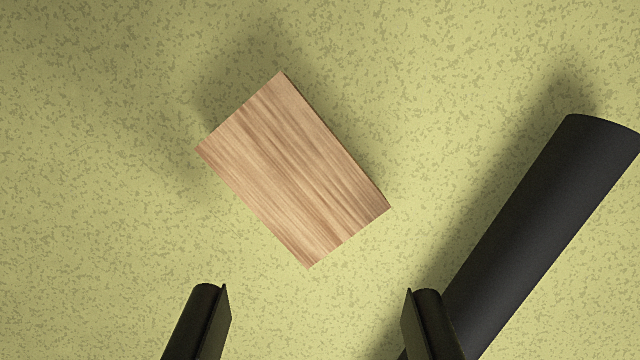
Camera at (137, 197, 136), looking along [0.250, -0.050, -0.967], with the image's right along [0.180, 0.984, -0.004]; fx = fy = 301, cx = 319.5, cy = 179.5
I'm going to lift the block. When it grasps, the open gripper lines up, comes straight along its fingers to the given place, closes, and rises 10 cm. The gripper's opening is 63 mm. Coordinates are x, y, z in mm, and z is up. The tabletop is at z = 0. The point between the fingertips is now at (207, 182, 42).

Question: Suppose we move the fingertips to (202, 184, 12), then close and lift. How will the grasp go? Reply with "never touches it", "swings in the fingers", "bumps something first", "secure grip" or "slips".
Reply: slips

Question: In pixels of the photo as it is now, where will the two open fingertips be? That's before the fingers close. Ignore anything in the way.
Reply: (249, 248) and (388, 251)

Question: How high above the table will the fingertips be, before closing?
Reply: 12 mm

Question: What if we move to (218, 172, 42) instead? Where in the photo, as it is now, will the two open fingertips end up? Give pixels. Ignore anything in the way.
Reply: (209, 330) and (378, 334)

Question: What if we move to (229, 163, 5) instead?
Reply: (224, 298) and (350, 301)

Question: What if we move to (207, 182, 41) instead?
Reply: (229, 300) and (403, 304)
